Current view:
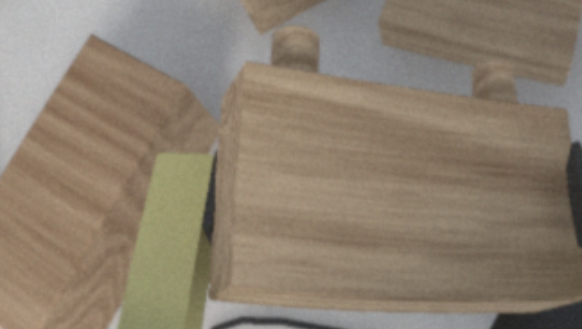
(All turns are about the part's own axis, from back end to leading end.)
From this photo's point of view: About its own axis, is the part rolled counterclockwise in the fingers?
no
